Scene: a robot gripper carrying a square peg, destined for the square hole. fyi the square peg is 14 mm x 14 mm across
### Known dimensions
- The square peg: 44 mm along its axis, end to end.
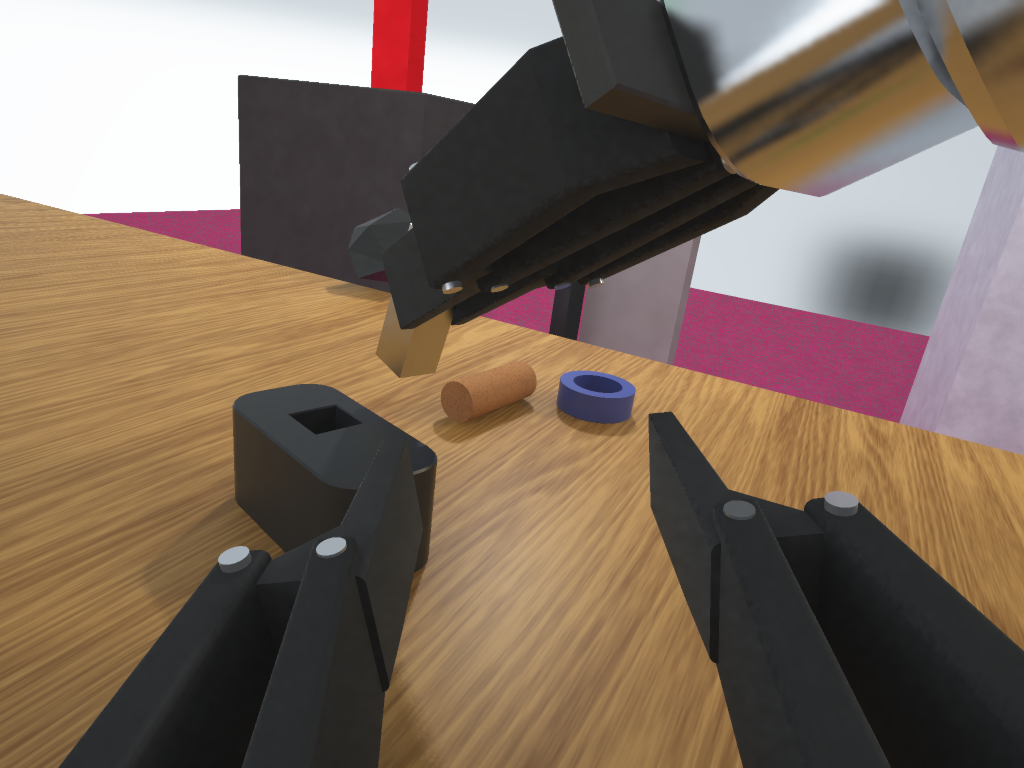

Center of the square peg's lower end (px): [405, 363]
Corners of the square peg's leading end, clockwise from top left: [375, 354], [410, 350], [435, 373], [399, 378]
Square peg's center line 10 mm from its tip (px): [413, 336]
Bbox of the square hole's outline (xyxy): [289, 404, 363, 433]
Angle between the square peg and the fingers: 41°
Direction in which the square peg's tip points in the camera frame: [-0.32, 0.83, 0.46]

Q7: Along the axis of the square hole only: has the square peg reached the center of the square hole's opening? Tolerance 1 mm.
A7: No
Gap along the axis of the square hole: 11 mm
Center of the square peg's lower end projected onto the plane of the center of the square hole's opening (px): [403, 394]

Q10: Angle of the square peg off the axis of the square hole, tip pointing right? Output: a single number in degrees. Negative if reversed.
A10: -10

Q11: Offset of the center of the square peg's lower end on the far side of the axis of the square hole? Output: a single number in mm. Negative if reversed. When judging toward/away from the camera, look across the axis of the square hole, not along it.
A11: 21

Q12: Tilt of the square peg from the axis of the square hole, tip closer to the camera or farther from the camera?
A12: Farther

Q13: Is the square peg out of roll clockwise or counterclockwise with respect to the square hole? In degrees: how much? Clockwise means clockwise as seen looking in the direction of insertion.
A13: 0°
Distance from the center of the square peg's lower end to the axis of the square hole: 31 mm
